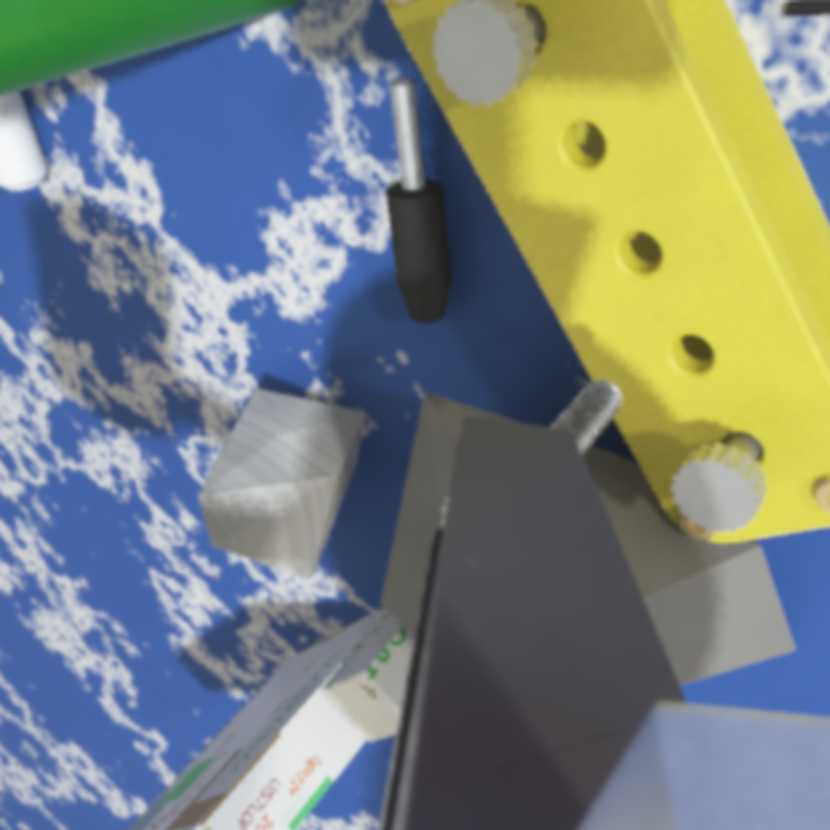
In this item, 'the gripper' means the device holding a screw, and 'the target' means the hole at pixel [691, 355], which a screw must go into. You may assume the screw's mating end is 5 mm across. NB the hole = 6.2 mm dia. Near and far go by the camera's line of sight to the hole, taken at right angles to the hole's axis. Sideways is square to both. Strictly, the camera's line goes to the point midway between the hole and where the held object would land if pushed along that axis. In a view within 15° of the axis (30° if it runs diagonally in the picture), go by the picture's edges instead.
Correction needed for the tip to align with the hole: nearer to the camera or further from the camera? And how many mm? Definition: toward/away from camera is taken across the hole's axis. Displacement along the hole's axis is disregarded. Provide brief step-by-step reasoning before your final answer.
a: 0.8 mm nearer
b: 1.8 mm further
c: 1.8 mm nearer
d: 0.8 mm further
Tip at (604, 395), hole at (691, 355)
Gap along the axis ≈ 21.0 mm
Pushed straight in, it lands at (665, 322)
Its miss has a component of 10.8 px nearer to the camera
Scale that way ≈ 6.13 px/mm
Offset = 10.8 / 6.13 = 1.8 mm
Final answer: b
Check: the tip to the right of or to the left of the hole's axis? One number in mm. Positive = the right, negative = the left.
-5.7
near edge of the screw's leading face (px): (613, 383)
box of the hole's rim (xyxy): [670, 336, 712, 375]
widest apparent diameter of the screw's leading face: 38 px
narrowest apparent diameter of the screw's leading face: 30 px
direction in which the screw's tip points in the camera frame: [0.52, -0.55, 0.65]
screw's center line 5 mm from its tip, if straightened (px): (587, 415)
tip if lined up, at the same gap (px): (633, 432)
